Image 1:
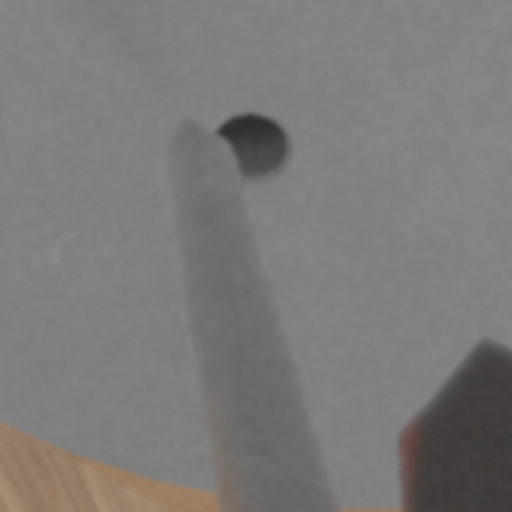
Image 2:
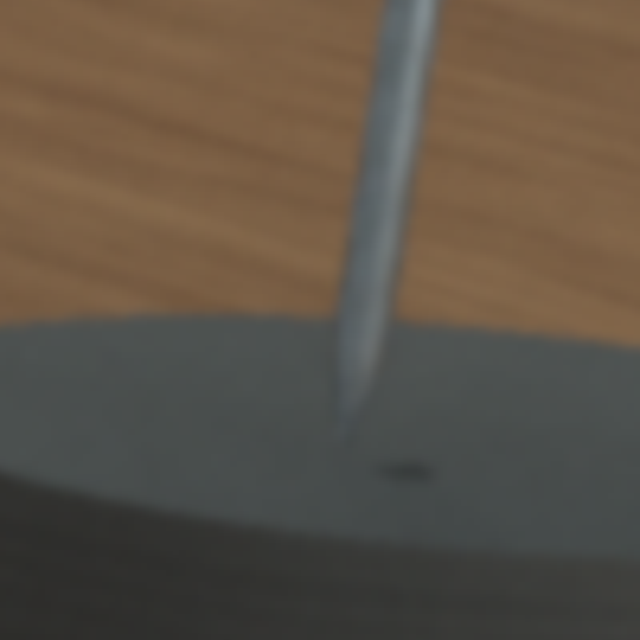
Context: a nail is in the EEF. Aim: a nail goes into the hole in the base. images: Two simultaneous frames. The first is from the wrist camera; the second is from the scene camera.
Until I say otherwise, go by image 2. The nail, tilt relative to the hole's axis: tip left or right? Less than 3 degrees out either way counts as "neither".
left
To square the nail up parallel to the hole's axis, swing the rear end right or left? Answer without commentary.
left
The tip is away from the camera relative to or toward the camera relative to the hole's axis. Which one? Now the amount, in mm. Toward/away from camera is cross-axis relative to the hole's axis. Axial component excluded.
2 mm away
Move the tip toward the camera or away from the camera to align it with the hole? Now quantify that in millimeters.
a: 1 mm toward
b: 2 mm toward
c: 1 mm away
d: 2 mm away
b
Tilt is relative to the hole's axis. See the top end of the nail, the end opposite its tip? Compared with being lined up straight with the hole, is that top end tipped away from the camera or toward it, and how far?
Away from the camera, 16 degrees.
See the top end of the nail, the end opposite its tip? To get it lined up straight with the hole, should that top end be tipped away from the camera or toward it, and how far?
Toward the camera, 16 degrees.
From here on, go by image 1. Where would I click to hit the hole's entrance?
[249, 149]
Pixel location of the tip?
[186, 122]
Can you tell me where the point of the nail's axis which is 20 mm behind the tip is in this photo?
[217, 252]
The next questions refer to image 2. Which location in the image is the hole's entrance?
[402, 470]
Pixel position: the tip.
[344, 445]
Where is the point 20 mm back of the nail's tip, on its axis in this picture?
[378, 230]
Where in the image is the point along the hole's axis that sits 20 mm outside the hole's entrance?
[417, 254]
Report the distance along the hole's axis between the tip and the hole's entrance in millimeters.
1 mm
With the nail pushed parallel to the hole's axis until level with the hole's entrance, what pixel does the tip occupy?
[343, 461]
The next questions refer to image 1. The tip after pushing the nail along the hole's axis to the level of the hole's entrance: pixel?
[187, 109]
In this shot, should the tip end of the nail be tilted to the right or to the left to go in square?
It should be tilted to the right.
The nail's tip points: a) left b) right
a
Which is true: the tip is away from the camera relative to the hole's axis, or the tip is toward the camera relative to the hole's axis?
toward
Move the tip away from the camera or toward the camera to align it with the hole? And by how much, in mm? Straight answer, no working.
3 mm away
